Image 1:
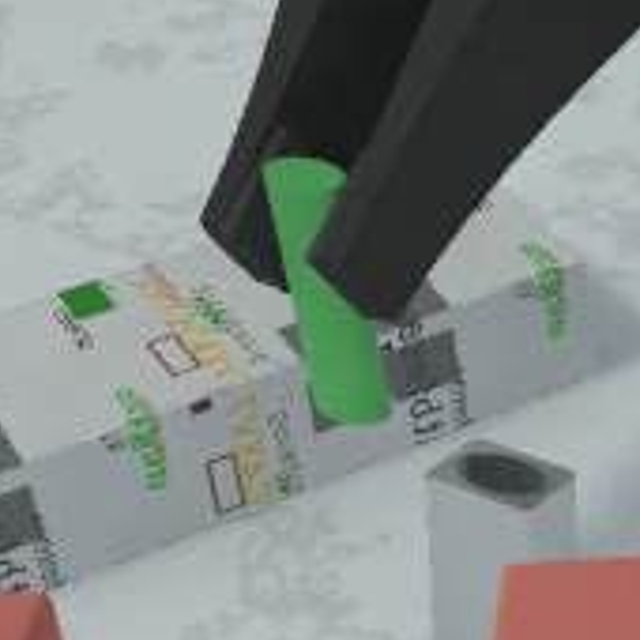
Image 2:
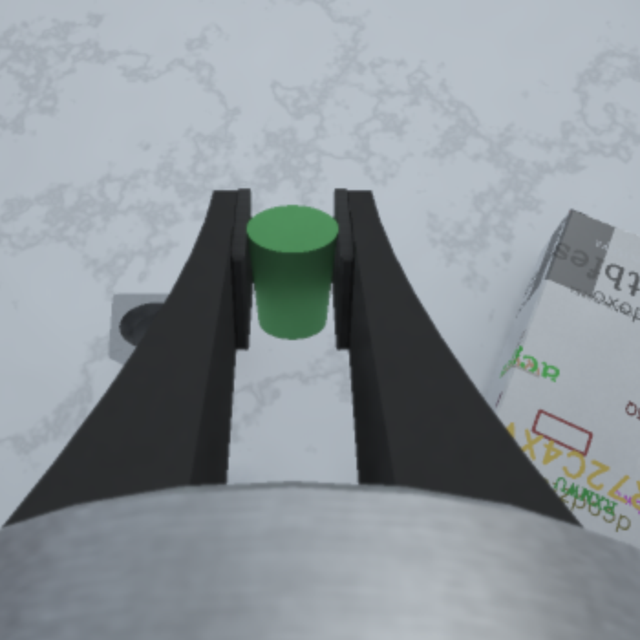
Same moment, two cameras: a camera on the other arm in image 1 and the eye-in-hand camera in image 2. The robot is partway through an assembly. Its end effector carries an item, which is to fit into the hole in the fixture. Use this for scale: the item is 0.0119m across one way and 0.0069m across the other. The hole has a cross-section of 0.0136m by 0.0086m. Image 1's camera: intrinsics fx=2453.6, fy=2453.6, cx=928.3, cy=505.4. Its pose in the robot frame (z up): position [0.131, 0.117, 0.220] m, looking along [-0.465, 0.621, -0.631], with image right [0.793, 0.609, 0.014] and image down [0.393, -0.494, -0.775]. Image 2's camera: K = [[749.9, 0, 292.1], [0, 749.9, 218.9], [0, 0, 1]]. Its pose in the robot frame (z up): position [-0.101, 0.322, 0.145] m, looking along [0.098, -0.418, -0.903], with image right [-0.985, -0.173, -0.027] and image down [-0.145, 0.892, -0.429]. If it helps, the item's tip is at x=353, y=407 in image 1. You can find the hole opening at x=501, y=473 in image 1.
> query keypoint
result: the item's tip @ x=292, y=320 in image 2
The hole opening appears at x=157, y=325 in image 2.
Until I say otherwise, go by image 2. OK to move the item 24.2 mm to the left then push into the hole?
Not yet. Tilt the item's tail end 8.6 degrees toward the bottom of the picture, pivoting on its leading end. Then make that move, and guide it straight in.
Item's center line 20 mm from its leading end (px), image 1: x=327, y=285
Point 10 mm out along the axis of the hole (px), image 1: x=500, y=408
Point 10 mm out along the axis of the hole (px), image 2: x=145, y=315
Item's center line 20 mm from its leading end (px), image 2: x=292, y=277
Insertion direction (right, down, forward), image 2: [0.03, 0.31, 0.95]
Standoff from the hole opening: 2.3 mm
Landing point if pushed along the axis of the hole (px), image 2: x=292, y=323
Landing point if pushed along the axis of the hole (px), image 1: x=354, y=421

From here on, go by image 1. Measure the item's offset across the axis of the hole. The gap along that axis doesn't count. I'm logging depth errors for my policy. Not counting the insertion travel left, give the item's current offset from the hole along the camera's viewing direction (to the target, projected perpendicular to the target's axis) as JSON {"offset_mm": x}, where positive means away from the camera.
{"offset_mm": 14.7}

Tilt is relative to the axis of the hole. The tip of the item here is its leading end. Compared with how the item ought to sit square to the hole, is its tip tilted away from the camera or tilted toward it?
Away from the camera
